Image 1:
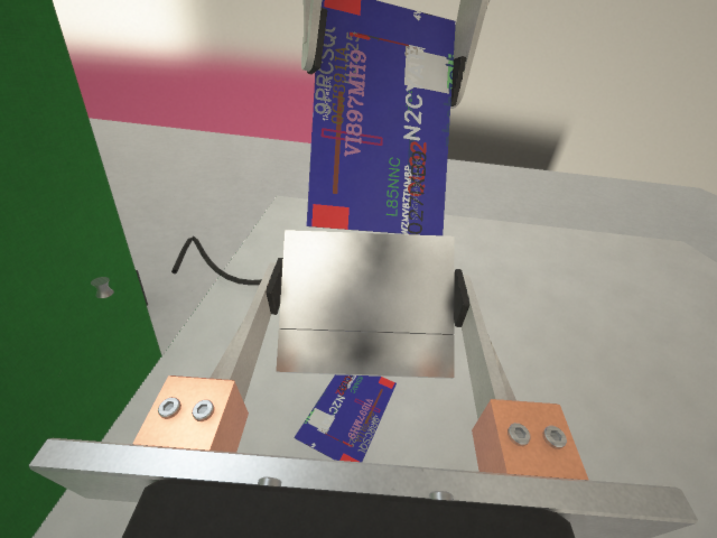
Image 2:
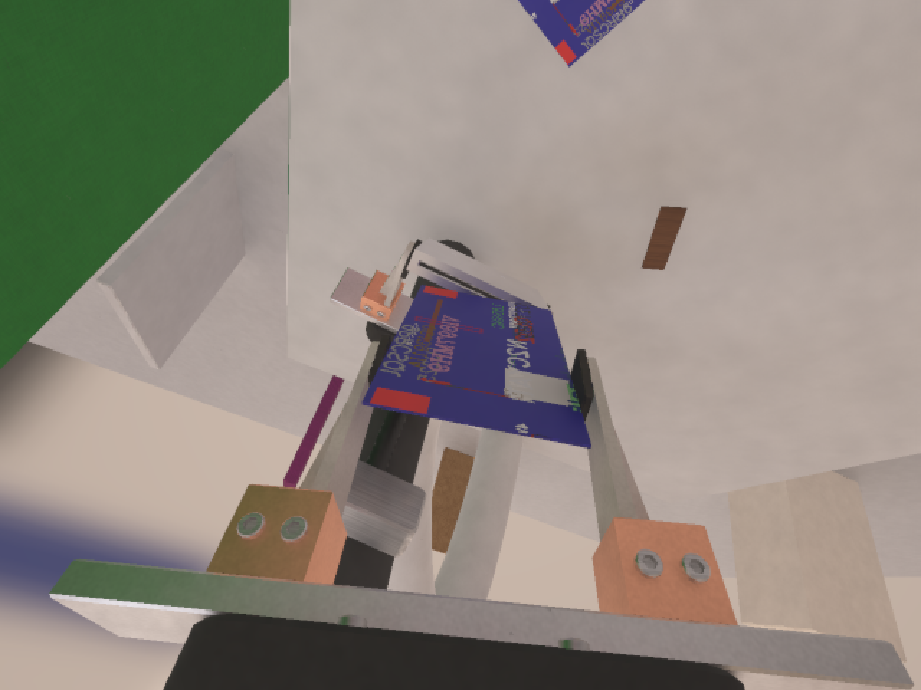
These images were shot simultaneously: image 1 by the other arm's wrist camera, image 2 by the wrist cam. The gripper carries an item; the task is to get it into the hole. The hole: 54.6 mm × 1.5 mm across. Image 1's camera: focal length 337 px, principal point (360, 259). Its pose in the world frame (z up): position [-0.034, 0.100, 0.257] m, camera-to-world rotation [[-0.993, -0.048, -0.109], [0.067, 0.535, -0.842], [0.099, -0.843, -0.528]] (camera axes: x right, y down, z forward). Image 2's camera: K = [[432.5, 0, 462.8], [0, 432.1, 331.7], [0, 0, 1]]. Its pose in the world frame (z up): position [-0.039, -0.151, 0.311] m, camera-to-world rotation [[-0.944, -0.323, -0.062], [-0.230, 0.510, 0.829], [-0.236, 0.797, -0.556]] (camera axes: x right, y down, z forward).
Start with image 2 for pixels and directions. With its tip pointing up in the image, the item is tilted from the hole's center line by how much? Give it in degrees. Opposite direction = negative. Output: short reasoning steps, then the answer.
Tip at (486, 298)
50 mm back along its center line: (481, 354)
If it were straight, that would be at (487, 335)
The difference has a component of 19.5 px down in the image
At about 3.12 px/mm, that's 19.5 / 3.12 = 6.2 mm
Its back end leans asin(6.2 / 50) = 7° that way, so its tip points up in the image
So: 7

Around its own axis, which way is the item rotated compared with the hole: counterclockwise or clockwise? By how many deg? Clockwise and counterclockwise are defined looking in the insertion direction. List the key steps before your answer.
Across its tip, its midline runs from (424, 286) to (547, 310)
Matched to the hole, that would run from (429, 271) to (541, 323)
So it's rolled about 15° counterclockwise
So: 15° counterclockwise

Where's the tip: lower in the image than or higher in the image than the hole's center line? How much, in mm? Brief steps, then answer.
Tip at (486, 298), hole at (479, 292)
Gap along the axis ≈ 1.3 mm
Pushed straight in, it lands at (486, 297)
Its miss has a component of 5.4 px down in the image
Scale that way ≈ 2.37 px/mm
Offset = 5.4 / 2.37 = 2.3 mm
So: 2.3 mm lower

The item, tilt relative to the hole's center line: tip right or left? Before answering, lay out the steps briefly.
Tip at (486, 298)
50 mm back along its center line: (481, 354)
If it were straight, that would be at (487, 335)
The difference has a component of 5.7 px left
At about 3.3 px/mm, that's 5.7 / 3.3 = 1.7 mm
Its back end leans asin(1.7 / 50) = 2° that way, so its tip points right
So: right

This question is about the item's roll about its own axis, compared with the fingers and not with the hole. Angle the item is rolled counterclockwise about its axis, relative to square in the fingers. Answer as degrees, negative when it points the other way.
-8

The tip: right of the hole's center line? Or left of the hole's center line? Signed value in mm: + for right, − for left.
2.5
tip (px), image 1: (378, 232)
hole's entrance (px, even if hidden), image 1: (369, 235)
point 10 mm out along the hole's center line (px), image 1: (370, 210)
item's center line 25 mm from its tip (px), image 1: (381, 166)
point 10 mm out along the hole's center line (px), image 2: (479, 297)
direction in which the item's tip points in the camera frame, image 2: [0.07, -0.41, 0.91]
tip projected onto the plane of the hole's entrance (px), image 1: (377, 235)

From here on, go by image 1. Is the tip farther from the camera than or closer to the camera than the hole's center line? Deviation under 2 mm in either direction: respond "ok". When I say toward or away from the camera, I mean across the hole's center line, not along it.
ok

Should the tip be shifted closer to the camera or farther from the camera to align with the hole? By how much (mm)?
0.9 mm farther
